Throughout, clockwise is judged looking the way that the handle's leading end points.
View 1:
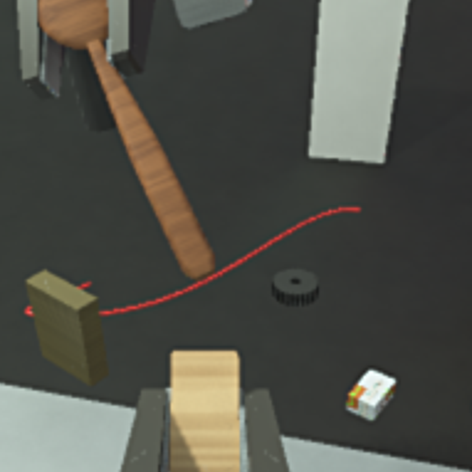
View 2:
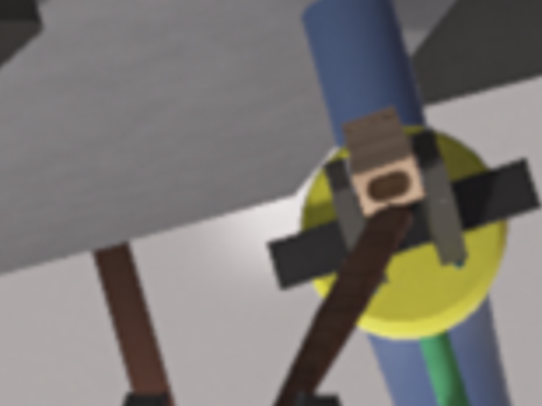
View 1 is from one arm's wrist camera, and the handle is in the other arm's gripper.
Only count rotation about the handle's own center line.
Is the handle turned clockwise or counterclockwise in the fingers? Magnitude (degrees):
17.9° counterclockwise
